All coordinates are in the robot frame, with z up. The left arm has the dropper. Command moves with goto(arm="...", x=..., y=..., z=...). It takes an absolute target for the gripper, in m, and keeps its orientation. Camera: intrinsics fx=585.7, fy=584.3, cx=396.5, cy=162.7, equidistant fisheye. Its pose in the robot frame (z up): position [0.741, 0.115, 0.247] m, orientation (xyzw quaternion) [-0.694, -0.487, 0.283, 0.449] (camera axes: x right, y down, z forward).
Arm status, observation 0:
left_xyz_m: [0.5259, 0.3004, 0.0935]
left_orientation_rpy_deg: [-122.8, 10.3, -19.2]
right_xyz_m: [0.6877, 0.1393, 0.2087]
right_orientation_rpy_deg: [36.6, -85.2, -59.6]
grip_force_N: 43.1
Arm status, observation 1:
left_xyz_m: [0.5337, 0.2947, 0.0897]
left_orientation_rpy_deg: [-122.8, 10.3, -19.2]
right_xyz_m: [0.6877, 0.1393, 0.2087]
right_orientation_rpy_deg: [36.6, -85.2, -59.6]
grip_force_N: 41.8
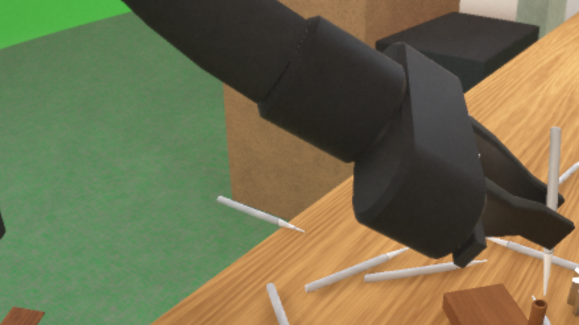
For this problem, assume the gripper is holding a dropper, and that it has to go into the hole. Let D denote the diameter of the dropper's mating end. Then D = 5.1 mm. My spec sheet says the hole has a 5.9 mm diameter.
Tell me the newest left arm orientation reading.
[-122.8, 10.3, -19.2]
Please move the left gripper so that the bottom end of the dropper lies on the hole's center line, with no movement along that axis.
goto(arm="left", x=0.5326, y=0.2937, z=0.0897)
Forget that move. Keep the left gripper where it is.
goto(arm="left", x=0.5337, y=0.2947, z=0.0897)
